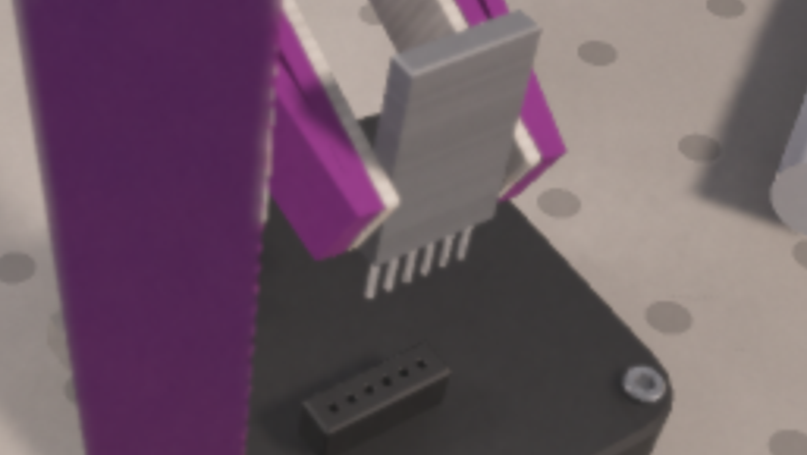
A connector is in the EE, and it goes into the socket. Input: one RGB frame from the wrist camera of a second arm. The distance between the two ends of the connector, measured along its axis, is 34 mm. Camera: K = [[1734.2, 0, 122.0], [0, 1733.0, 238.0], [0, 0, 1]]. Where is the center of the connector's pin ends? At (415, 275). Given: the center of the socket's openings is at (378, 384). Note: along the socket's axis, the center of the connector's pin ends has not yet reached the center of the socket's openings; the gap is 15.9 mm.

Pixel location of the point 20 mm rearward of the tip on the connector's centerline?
(444, 143)
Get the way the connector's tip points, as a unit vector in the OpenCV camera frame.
[-0.03, 0.70, 0.71]
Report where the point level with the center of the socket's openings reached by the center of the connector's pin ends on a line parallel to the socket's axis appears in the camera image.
(396, 356)
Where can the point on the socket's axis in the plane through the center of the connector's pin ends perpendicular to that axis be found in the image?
(396, 304)
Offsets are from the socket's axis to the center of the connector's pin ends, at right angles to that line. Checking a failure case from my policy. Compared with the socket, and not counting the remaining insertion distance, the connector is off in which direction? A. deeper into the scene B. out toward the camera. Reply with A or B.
A
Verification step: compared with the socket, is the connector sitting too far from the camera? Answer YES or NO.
YES
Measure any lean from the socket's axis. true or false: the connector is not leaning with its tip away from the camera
true
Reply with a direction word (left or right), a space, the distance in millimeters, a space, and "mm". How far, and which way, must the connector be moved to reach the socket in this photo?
left 1 mm
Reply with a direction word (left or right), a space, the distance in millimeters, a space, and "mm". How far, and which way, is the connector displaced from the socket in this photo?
right 1 mm
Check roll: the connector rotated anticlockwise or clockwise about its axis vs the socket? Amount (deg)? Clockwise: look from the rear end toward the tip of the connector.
0°
